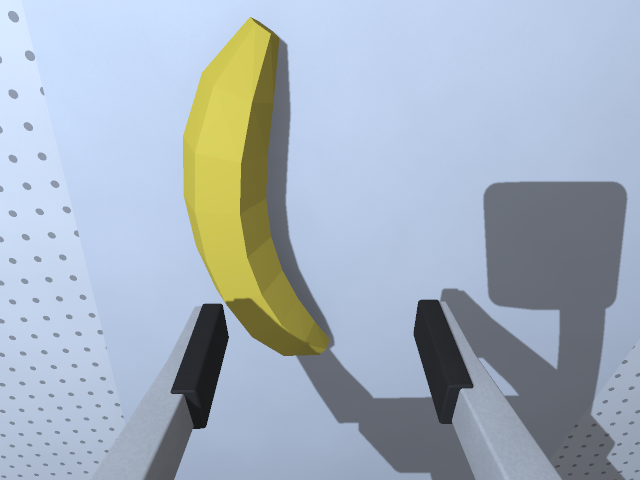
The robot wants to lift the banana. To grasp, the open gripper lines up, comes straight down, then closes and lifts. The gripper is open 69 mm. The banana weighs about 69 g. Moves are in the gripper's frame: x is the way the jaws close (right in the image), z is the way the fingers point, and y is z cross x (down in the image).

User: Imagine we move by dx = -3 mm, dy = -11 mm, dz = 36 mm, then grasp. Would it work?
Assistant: No

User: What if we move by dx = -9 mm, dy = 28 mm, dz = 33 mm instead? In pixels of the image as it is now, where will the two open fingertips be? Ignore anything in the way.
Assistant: (228, 316) and (374, 313)

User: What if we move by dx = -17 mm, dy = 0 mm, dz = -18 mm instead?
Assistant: (162, 360) and (374, 356)

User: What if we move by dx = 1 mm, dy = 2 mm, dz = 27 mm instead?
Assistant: (240, 280) and (402, 277)

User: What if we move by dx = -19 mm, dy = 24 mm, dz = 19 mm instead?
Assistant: (198, 332) and (355, 329)

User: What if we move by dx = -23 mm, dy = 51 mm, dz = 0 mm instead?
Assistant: (188, 410) and (348, 406)

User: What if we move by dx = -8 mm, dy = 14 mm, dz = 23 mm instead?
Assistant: (221, 307) and (380, 304)
